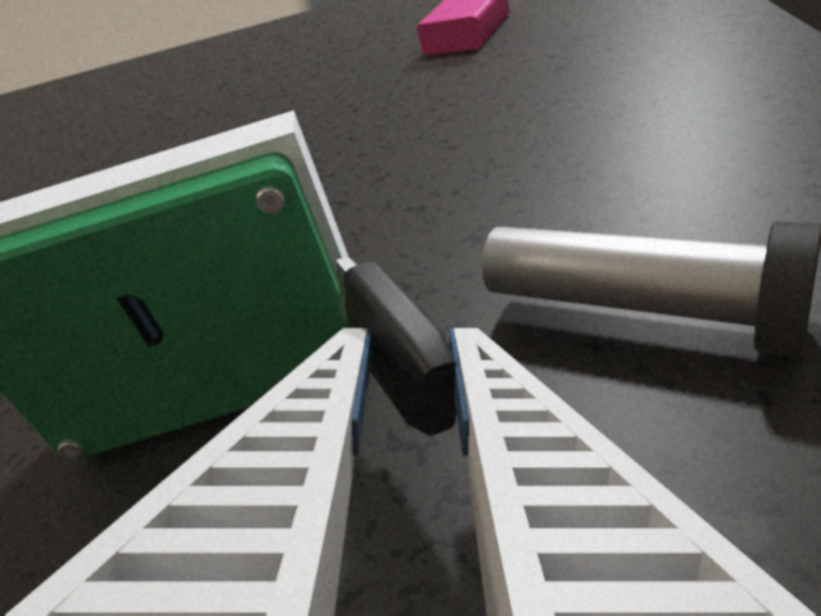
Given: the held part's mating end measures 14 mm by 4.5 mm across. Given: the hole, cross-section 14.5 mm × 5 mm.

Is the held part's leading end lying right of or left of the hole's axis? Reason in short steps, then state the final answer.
Tip at (348, 285), hole at (143, 320)
Gap along the axis ≈ 2.5 mm
Pushed straight in, it lands at (347, 279)
Its miss has a component of 199.4 px right
Scale that way ≈ 4.62 px/mm
Offset = 199.4 / 4.62 = 43.2 mm
Answer: Right
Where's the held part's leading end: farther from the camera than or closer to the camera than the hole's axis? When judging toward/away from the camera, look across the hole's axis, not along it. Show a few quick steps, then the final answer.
Tip at (348, 285), hole at (143, 320)
Gap along the axis ≈ 2.5 mm
Pushed straight in, it lands at (347, 279)
Its miss has a component of 58.6 px closer to the camera
Scale that way ≈ 3.71 px/mm
Offset = 58.6 / 3.71 = 15.8 mm
Answer: Closer
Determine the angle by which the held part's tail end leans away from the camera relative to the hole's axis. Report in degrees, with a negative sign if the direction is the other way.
-7
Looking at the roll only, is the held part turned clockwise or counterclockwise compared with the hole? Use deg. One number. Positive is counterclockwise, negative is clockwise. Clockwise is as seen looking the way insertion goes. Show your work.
Across its tip, its midline runs from (338, 287) to (357, 282)
Matched to the hole, that would run from (339, 289) to (357, 280)
So it's rolled about 14° clockwise
Answer: -14
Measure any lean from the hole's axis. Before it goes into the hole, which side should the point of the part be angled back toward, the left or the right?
It should be angled back toward the right.
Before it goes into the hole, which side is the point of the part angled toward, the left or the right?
It's angled toward the left.
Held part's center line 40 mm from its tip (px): (431, 387)
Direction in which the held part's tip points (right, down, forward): [-0.44, -0.47, 0.76]
